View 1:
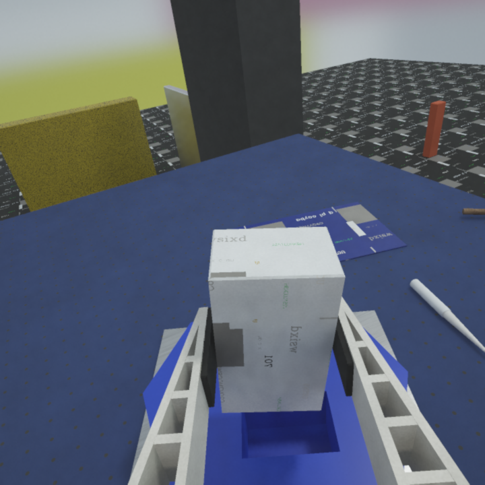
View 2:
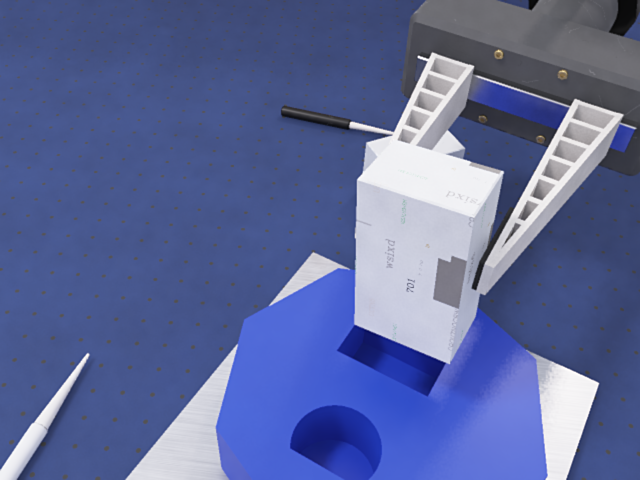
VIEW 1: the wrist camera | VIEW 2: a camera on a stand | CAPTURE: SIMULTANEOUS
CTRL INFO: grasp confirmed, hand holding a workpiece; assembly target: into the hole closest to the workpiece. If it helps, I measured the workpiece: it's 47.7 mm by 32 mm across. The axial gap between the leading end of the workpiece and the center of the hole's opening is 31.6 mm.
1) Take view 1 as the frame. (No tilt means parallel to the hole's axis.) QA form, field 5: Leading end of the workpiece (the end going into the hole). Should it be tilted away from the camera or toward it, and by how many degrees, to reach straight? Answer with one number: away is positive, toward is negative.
-2°
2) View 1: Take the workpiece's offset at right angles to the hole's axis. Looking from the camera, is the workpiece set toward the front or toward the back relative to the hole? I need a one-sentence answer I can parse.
It is set toward the back.
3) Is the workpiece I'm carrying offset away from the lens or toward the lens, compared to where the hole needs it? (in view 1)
It's offset away from the lens.
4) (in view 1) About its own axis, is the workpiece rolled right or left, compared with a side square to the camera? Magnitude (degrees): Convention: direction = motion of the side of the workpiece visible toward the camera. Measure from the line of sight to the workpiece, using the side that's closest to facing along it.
Right, 6°
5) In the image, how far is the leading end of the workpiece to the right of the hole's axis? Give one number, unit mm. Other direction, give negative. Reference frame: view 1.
-7.2
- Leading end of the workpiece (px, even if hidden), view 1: (269,382)
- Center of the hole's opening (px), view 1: (286,422)
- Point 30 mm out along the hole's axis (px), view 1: (283,389)
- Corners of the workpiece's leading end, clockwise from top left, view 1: (225,359), (308,357), (319,409), (223,412)
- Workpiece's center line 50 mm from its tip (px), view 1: (271,315)
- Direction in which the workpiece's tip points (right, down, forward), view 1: [0.02, 0.82, 0.58]
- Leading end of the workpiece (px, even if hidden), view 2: (415,321)
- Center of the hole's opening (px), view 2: (396,348)
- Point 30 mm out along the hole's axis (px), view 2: (403,312)
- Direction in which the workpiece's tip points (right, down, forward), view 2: [0.02, 0.75, 0.66]
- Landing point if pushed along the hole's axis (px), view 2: (406,359)
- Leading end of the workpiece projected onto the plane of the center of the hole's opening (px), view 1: (273,417)
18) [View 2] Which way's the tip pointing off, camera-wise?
Toward the camera.
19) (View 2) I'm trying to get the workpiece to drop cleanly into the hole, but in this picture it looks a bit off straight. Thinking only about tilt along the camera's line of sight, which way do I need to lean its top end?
Toward the camera
